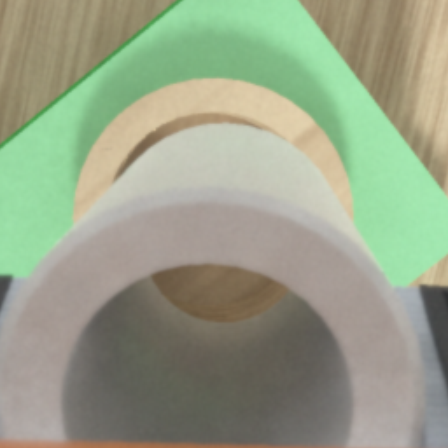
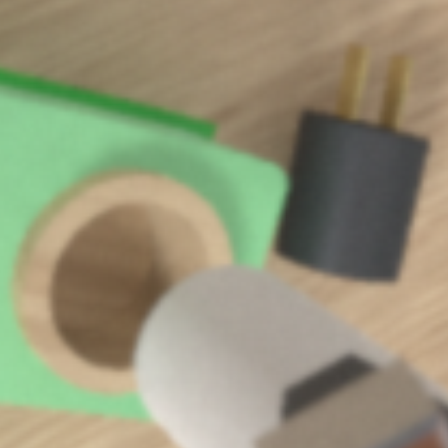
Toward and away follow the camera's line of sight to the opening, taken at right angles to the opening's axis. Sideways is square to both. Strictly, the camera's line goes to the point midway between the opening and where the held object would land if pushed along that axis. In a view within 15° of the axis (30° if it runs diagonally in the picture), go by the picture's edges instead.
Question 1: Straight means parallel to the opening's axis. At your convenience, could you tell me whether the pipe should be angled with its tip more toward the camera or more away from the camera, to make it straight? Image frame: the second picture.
Toward
